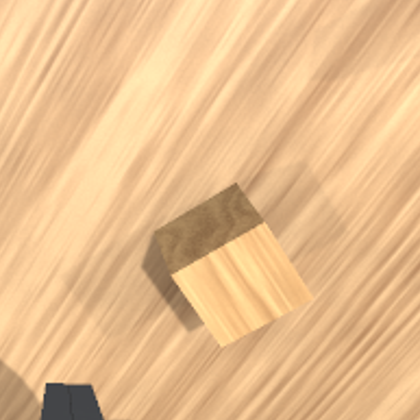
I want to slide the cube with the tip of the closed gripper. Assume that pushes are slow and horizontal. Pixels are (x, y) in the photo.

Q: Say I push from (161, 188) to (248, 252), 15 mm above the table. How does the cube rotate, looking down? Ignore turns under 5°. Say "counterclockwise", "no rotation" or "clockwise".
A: clockwise
